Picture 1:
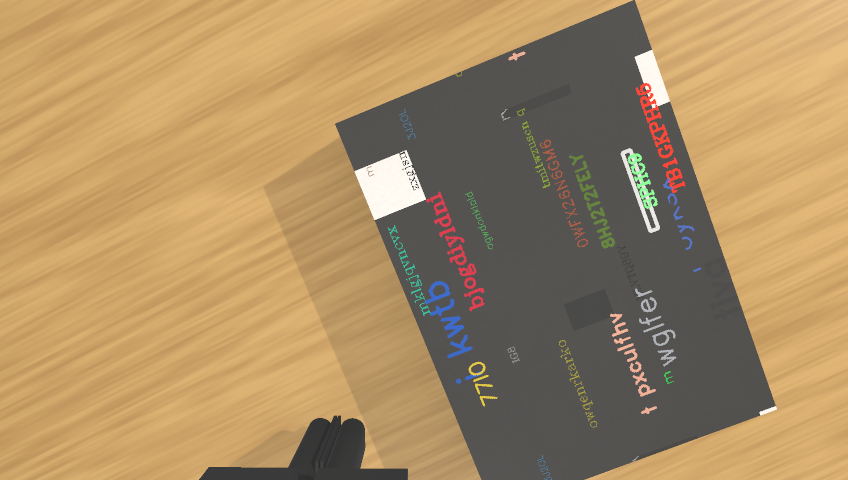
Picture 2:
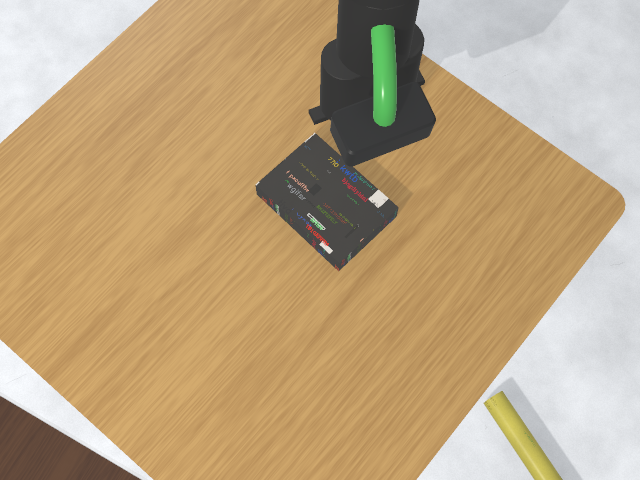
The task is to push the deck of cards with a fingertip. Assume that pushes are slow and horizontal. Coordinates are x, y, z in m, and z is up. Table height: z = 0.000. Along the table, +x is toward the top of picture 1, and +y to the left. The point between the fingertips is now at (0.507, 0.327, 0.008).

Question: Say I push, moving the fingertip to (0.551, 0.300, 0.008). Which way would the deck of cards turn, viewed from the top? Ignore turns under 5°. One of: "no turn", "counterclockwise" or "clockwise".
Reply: clockwise

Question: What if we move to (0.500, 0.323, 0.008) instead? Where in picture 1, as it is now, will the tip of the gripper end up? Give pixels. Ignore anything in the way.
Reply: (352, 464)

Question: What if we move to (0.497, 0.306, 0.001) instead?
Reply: (429, 460)

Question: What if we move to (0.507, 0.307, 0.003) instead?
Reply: (423, 426)
